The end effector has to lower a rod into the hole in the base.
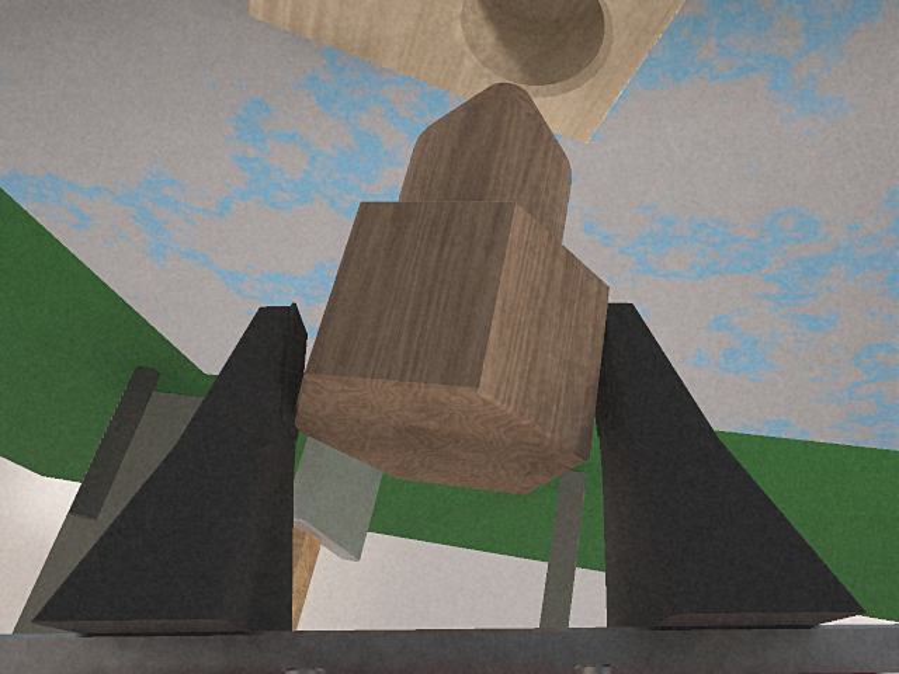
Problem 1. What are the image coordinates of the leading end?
(506, 103)
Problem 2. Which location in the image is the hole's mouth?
(530, 34)
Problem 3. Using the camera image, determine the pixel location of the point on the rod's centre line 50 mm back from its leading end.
(456, 323)
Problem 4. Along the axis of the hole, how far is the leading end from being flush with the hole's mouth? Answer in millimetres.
18.6 mm
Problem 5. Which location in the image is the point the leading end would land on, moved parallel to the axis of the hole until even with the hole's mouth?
(521, 38)
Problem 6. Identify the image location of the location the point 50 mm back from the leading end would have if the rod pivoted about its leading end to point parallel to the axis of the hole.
(454, 323)
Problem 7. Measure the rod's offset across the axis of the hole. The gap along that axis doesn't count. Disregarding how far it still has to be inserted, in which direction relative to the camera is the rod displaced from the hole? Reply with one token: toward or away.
away
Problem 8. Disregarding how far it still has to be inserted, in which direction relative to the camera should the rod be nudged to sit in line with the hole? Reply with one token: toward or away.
toward
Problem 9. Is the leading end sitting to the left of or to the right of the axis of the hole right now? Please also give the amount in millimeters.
Left, 1.4 mm
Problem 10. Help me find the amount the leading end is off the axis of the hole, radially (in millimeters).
2.1 mm
